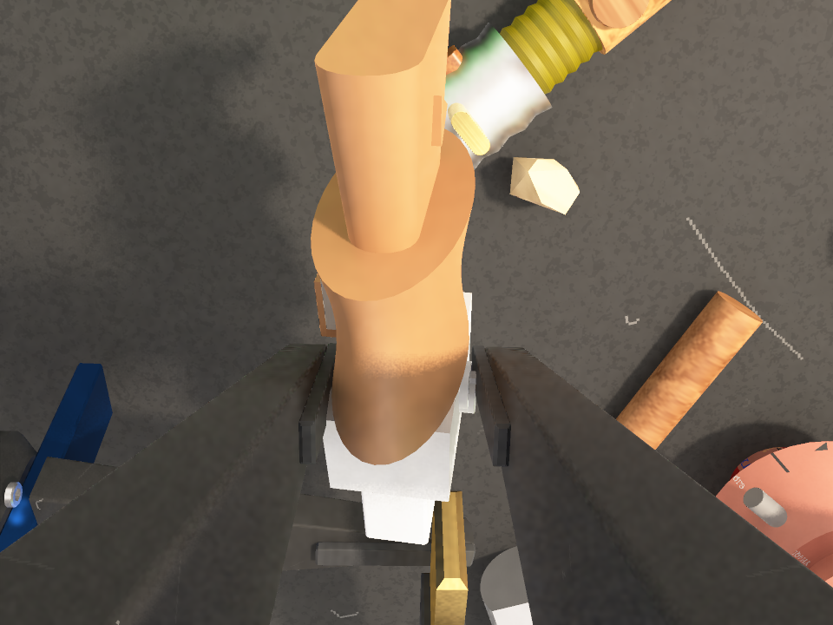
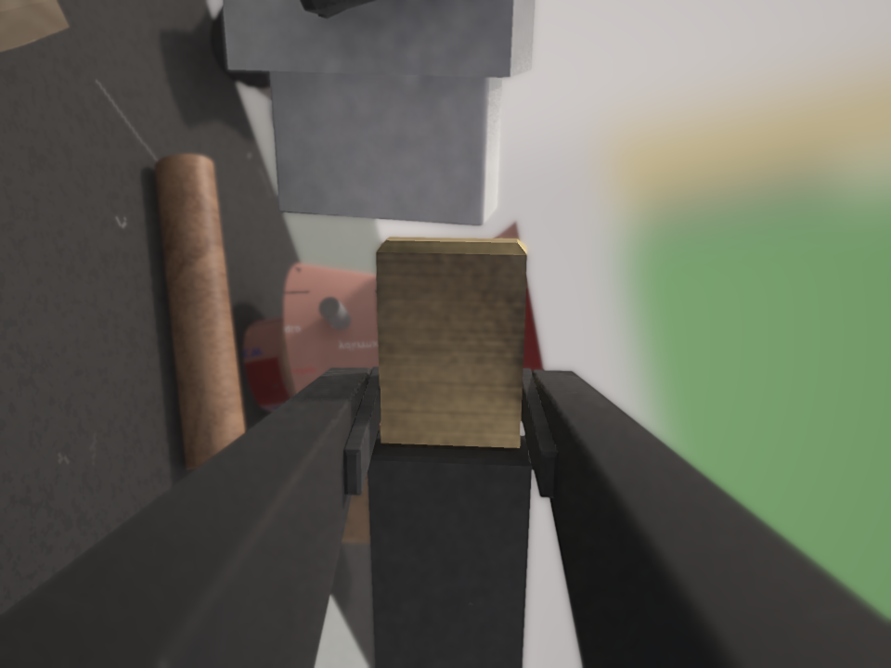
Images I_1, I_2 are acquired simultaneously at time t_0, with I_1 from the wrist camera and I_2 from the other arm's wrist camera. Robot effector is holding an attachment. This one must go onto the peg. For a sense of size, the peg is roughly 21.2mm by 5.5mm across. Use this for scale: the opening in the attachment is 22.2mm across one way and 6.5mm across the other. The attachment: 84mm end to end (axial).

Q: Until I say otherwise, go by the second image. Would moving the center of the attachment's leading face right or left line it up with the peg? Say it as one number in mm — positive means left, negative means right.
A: -8.4
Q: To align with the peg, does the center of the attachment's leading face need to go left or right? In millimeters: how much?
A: Right, 8.4 mm
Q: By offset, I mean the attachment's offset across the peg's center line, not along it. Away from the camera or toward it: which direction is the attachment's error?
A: Toward the camera.
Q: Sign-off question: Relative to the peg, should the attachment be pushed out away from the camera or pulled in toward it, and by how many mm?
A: Out away from the camera, 7.0 mm
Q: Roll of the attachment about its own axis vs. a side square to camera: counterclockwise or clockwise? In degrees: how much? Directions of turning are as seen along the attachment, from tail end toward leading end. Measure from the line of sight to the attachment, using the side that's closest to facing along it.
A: Clockwise, 17 degrees
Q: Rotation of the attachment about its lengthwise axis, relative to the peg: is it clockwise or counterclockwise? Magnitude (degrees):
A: Clockwise, 9 degrees
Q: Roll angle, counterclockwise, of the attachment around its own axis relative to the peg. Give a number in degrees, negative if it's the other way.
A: -9
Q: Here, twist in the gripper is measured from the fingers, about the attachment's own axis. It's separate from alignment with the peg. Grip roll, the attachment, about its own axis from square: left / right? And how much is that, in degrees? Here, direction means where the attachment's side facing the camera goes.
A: Left, 9 degrees
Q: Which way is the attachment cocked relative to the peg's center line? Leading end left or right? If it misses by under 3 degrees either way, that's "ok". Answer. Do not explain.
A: ok
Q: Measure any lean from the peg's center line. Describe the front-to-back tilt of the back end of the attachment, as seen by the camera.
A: Leaning toward the camera
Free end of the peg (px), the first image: (450, 532)
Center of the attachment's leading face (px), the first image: (408, 480)
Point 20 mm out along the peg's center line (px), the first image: (455, 461)
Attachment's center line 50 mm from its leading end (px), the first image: (400, 262)
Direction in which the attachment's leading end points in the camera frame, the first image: [0.02, 0.78, 0.63]
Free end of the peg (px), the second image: (452, 239)
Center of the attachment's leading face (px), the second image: (390, 210)
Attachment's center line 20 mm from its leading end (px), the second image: (388, 46)
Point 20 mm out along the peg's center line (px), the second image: (453, 91)
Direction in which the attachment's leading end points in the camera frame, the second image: [-0.02, 0.93, 0.37]
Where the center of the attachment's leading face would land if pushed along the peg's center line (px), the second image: (390, 251)
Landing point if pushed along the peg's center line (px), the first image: (408, 498)
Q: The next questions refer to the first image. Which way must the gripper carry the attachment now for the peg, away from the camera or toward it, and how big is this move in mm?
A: Toward the camera, 7.3 mm.
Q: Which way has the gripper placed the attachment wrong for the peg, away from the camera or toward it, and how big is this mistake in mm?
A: Away from the camera, 7.3 mm.
